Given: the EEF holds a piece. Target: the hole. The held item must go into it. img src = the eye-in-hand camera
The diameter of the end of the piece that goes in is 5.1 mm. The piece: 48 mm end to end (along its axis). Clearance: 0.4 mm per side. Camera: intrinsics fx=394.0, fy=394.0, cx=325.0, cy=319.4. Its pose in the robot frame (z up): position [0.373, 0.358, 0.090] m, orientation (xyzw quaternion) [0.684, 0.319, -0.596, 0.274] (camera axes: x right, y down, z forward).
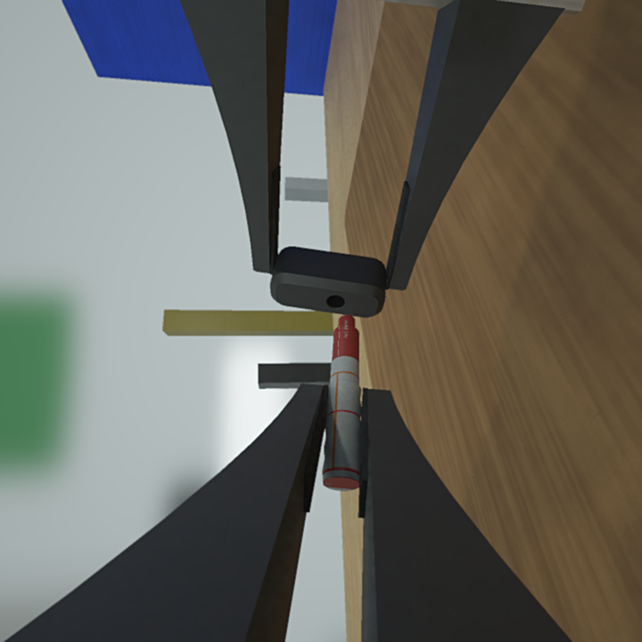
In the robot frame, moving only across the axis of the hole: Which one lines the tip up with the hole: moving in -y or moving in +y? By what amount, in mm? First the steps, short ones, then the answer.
Move right ≈ -4.0 mm, along [0.20, 0.06, -0.98]
Move away from the camera ≈ 4.0 mm, along [0.03, -1.00, -0.06]
y: -4.0 × 0.06 + 4.0 × -1.0 = -4.2 mm
=> -y, 4.2 mm
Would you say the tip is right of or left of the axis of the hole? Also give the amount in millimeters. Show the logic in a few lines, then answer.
Tip at (346, 320), hole at (335, 302)
Gap along the axis ≈ 10.8 mm
Pushed straight in, it lands at (349, 294)
Its miss has a component of 12.6 px right
Scale that way ≈ 3.14 px/mm
Offset = 12.6 / 3.14 = 4.0 mm
=> right, 4.0 mm
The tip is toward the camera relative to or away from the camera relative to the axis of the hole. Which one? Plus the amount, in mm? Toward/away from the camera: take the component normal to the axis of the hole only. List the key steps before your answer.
Tip at (346, 320), hole at (335, 302)
Gap along the axis ≈ 10.8 mm
Pushed straight in, it lands at (349, 294)
Its miss has a component of 8.9 px toward the camera
Scale that way ≈ 2.23 px/mm
Offset = 8.9 / 2.23 = 4.0 mm
=> toward, 4.0 mm
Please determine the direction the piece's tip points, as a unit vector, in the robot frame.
[-0.99, -0.02, -0.15]
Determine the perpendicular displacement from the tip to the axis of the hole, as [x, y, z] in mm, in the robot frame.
[-0.7, -4.2, 3.7]
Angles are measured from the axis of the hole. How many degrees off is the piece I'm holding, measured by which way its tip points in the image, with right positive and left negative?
-3°
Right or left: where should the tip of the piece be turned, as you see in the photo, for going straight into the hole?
right
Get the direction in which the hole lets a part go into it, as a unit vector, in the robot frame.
[-0.98, -0.01, -0.20]
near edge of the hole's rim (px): (336, 295)
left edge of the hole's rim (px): (326, 301)
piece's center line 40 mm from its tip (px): (342, 449)
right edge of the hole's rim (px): (344, 303)
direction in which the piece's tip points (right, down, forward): [0.06, -0.74, 0.67]
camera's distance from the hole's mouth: 12.7 cm
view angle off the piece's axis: 48°
